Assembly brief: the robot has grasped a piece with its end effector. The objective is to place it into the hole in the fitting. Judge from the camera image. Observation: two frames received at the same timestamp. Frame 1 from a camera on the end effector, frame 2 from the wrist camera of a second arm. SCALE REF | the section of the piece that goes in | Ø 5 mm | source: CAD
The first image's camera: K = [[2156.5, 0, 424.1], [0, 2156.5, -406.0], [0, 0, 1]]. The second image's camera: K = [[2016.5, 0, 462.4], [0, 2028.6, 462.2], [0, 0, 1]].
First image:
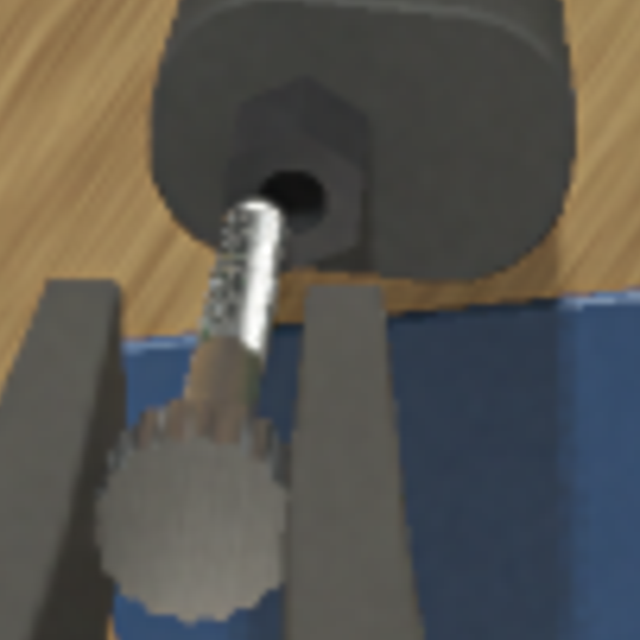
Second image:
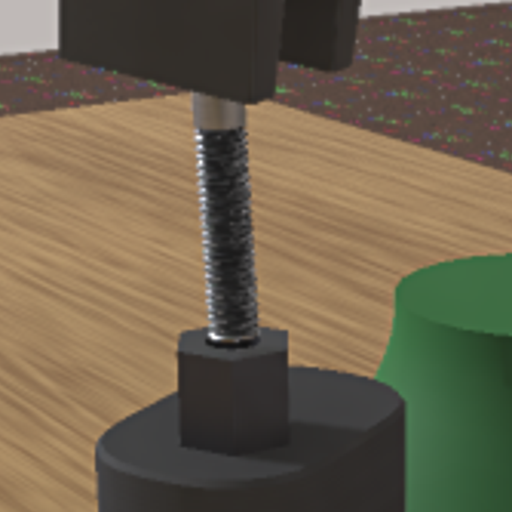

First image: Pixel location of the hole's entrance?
(292, 202)
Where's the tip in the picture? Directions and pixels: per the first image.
(255, 230)
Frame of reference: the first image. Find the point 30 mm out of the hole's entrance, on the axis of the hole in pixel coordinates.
(260, 434)
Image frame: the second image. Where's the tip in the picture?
(234, 334)
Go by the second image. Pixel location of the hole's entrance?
(233, 340)
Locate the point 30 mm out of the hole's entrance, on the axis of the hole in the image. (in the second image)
(224, 22)
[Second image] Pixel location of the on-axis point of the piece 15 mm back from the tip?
(223, 176)
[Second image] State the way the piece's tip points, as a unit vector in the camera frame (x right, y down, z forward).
[0.03, 0.93, 0.36]
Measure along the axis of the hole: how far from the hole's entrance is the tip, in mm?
2 mm
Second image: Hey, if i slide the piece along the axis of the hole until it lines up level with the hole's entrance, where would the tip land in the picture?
(235, 350)
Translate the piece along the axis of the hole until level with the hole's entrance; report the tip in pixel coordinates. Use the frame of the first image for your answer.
(257, 220)
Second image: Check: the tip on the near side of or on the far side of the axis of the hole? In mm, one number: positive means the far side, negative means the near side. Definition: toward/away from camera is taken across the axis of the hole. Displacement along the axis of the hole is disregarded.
-3
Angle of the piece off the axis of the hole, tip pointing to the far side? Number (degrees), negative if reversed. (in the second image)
0
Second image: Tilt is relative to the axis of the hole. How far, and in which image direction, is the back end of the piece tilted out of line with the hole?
2° to the left
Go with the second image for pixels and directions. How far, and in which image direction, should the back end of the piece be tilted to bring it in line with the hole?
2° to the right
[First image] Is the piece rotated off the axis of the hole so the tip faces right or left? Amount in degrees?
right, 1°
